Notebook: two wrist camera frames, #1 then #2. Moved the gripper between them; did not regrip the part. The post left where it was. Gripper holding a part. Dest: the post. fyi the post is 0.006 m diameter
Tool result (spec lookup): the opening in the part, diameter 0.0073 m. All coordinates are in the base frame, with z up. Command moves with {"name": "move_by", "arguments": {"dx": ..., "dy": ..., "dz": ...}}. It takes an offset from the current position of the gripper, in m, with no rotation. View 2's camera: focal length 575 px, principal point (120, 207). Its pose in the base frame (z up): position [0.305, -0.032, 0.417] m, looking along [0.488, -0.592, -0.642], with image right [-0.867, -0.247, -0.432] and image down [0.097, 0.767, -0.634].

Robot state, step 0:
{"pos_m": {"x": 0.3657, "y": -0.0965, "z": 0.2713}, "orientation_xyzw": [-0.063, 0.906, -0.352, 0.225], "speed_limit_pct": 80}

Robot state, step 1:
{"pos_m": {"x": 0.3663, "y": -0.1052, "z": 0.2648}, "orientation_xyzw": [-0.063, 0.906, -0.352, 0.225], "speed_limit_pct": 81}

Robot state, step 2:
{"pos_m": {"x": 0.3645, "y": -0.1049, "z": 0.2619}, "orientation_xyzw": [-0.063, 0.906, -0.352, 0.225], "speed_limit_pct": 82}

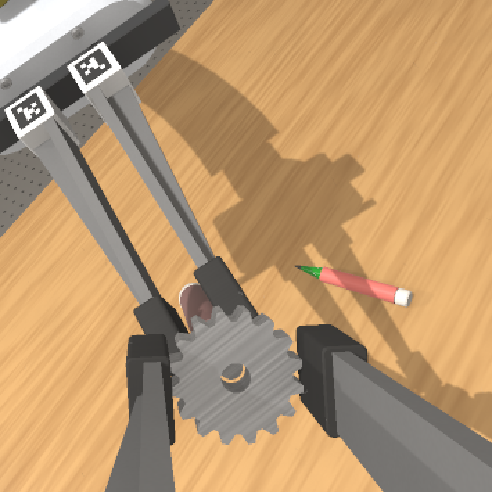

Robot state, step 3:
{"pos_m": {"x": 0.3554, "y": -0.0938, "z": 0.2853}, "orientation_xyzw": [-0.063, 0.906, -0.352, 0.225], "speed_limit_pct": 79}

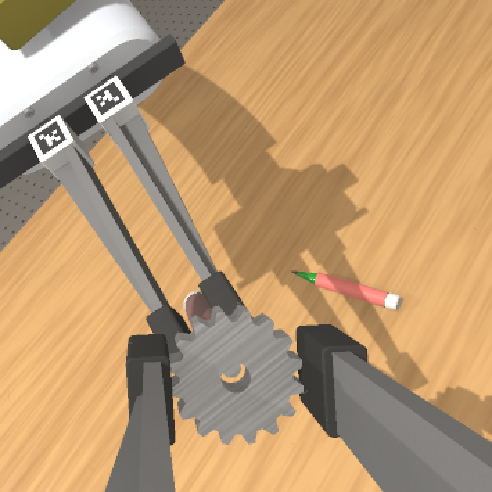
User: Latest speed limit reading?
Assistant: 79%
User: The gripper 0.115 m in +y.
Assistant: {"name": "move_by", "arguments": {"dx": 0.0000, "dy": 0.1150, "dz": 0.0000}}
